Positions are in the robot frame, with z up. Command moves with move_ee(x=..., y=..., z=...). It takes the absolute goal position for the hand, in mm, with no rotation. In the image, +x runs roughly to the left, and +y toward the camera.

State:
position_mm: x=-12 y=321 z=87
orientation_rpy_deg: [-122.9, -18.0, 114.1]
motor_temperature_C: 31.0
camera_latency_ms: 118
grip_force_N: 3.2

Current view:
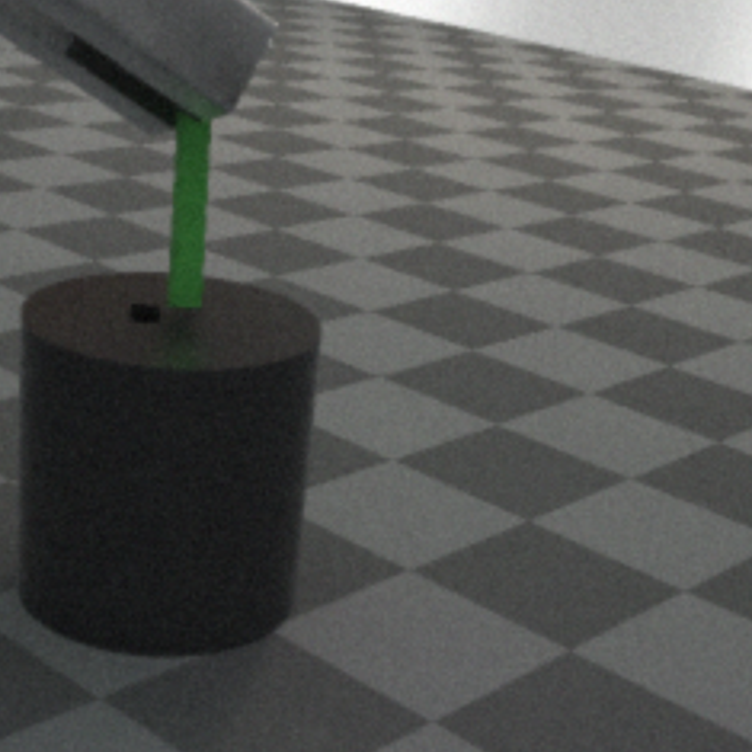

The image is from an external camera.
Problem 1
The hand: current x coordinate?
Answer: -12
